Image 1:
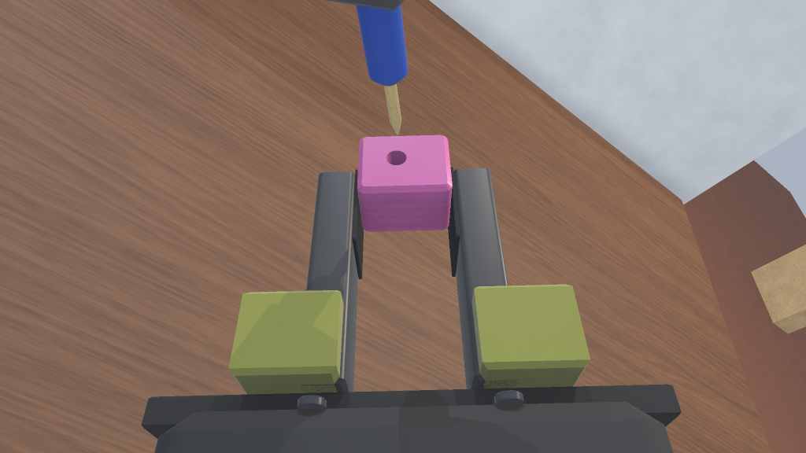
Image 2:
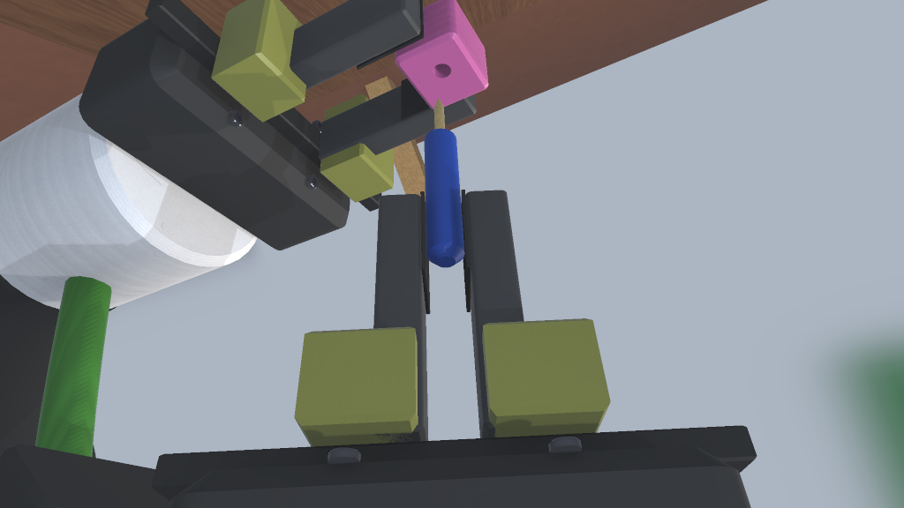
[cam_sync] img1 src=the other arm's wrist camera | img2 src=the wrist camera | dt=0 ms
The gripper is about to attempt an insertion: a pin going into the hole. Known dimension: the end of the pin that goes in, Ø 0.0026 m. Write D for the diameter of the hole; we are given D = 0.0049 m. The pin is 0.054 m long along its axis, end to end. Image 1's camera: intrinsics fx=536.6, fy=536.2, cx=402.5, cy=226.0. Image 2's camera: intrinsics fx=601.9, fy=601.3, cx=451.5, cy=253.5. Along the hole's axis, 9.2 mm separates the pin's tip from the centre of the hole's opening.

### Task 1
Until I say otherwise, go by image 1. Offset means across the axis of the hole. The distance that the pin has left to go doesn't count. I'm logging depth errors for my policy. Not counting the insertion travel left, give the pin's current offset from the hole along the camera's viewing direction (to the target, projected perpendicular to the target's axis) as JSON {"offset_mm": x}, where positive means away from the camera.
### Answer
{"offset_mm": -2}

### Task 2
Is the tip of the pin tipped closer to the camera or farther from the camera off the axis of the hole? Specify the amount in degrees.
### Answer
3° closer

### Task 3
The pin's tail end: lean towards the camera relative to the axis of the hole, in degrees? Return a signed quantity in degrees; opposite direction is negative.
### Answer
-3
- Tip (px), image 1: [397, 134]
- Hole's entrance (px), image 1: [396, 157]
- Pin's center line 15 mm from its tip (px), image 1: [389, 78]
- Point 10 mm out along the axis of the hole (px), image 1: [395, 126]
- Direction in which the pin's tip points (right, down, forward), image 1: [0.11, 0.64, 0.76]
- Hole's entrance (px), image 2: [442, 70]
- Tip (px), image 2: [438, 98]
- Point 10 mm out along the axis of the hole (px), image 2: [443, 97]
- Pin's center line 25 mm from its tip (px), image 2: [441, 164]
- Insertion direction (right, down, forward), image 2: [-0.04, -0.85, 0.53]
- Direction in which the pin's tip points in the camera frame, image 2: [-0.04, -0.79, 0.61]
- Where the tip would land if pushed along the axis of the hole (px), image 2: [437, 74]
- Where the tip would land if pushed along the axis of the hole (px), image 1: [398, 163]
